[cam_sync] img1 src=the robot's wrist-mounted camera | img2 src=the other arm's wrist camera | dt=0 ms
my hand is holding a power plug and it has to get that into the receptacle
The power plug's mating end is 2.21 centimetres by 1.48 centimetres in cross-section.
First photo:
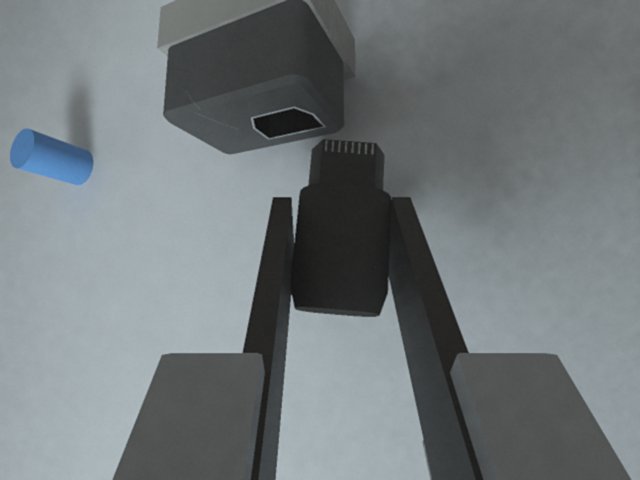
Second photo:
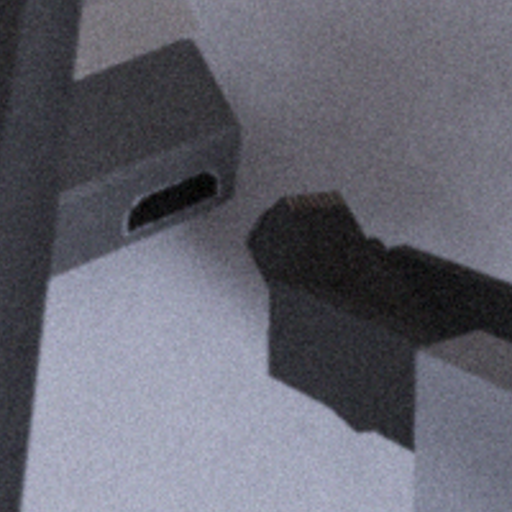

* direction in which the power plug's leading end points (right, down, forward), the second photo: [-0.41, -0.64, 0.65]
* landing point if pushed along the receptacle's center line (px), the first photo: (347, 106)

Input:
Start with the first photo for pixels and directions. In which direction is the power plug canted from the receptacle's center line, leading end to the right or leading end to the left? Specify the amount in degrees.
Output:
right, 5 deg

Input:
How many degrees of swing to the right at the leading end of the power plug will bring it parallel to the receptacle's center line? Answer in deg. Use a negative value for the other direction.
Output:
-5

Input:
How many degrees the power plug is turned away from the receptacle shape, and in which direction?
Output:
25° clockwise

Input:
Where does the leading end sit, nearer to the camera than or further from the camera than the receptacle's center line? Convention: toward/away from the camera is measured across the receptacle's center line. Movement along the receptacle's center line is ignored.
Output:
nearer
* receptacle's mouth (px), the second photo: (172, 199)
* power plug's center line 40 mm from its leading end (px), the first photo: (338, 282)
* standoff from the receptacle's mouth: 15.6 mm
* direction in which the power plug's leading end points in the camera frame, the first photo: [0.08, -0.96, 0.27]
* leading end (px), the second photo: (297, 215)
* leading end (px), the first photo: (347, 153)
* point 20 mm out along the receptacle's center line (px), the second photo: (211, 276)
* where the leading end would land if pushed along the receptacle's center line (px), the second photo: (265, 157)

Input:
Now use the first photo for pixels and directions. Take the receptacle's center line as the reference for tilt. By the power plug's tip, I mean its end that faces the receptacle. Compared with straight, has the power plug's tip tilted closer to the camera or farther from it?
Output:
Farther from the camera.

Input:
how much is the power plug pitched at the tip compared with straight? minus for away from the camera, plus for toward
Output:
-6°
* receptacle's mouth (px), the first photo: (284, 123)

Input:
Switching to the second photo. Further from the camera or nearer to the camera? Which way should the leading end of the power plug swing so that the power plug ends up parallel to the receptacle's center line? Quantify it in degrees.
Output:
nearer, 8 deg

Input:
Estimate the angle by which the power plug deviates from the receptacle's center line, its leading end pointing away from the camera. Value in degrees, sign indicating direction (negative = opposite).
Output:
8
